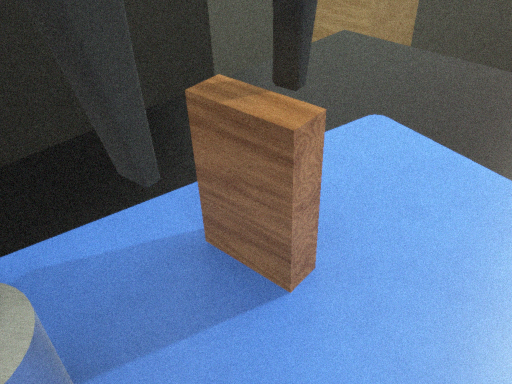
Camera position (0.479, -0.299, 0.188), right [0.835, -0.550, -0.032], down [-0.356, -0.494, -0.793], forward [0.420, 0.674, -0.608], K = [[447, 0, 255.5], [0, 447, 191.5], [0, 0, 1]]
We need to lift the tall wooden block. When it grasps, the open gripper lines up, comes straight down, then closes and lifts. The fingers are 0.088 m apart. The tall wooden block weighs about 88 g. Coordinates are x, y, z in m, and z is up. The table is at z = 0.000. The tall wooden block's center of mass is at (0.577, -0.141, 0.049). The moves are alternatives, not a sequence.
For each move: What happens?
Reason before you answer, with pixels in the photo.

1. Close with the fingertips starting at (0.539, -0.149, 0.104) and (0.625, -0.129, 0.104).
Open fingertips: (182, 118) and (318, 55)
Their height above the table: 0.104 m
Way in: clear.
Between the pads: nothing. They close 0.005 m short of it.
Answer: The fingers miss it, and close on air.

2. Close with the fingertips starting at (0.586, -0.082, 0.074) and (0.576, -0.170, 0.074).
Open fingertips: (211, 97) and (287, 172)
Their height above the table: 0.074 m
Way in: a finger hits the tall wooden block at (281, 126).
Answer: A finger hits the tall wooden block on the way in.
